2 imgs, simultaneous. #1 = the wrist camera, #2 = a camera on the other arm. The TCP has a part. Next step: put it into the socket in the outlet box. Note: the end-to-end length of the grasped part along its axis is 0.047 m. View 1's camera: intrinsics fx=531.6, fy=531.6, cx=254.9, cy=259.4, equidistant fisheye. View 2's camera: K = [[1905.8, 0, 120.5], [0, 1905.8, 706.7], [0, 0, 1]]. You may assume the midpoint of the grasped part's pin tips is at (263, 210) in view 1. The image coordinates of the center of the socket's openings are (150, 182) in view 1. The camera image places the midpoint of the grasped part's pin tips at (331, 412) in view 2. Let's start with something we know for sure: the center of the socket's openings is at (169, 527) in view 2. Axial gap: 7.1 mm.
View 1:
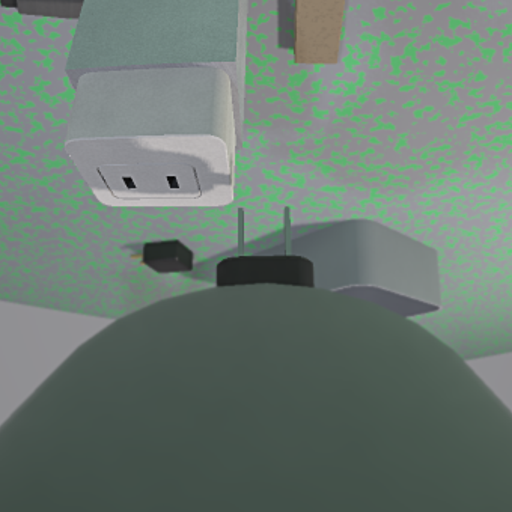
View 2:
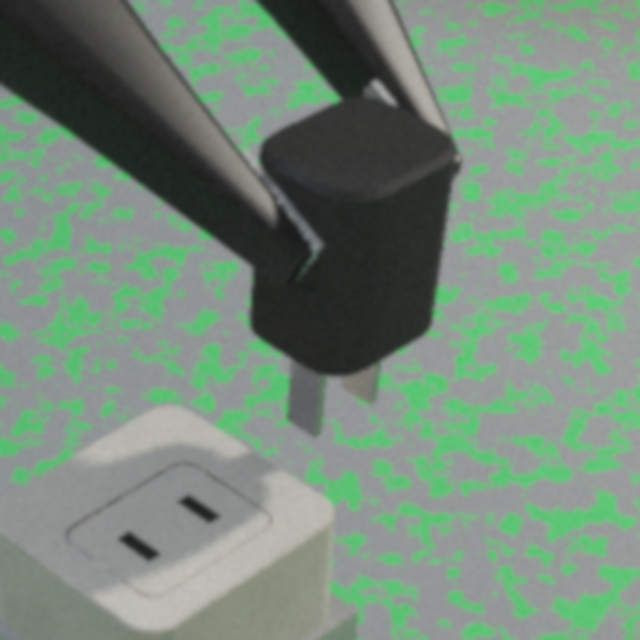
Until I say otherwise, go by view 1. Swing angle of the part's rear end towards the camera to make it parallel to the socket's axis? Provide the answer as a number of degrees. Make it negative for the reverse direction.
1

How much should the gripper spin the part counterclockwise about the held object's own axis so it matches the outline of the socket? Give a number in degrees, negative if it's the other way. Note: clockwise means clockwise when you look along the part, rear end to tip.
0
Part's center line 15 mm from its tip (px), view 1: (264, 262)
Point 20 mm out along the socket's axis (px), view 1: (144, 248)
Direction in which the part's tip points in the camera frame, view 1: [-0.01, -0.95, 0.30]
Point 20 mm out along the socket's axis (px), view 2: (167, 424)
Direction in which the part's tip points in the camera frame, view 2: [0.00, 0.69, 0.72]
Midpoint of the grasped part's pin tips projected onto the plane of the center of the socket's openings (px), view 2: (329, 447)
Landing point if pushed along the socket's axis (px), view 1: (264, 188)
